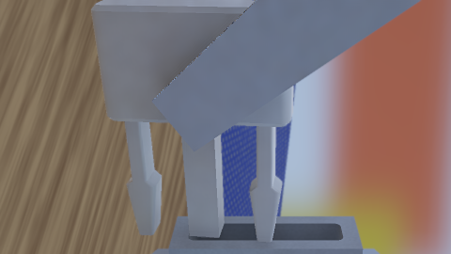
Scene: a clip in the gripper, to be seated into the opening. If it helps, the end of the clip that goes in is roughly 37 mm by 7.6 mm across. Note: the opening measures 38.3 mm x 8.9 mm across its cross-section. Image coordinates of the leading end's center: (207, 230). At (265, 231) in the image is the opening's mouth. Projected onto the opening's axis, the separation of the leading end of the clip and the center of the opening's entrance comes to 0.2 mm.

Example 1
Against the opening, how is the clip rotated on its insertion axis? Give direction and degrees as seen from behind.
Clockwise 6°
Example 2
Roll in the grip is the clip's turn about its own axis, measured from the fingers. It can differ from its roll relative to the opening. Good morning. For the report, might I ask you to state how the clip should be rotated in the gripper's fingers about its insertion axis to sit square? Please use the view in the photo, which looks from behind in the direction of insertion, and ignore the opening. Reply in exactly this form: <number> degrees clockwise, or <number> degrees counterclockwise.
6 degrees counterclockwise
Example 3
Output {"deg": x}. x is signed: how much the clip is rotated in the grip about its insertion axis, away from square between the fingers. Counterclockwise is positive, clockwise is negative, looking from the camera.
{"deg": -6}
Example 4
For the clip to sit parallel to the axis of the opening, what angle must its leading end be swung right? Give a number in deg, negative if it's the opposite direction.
0
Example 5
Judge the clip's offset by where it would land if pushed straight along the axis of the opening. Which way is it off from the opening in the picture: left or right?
Left
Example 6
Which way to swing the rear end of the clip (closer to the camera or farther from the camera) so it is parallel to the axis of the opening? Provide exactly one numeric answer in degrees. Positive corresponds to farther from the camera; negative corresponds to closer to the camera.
1
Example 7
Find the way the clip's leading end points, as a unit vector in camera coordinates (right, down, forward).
[0.00, 0.84, 0.55]
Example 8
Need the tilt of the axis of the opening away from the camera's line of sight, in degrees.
62°
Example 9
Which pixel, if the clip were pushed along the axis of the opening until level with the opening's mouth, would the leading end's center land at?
(207, 231)
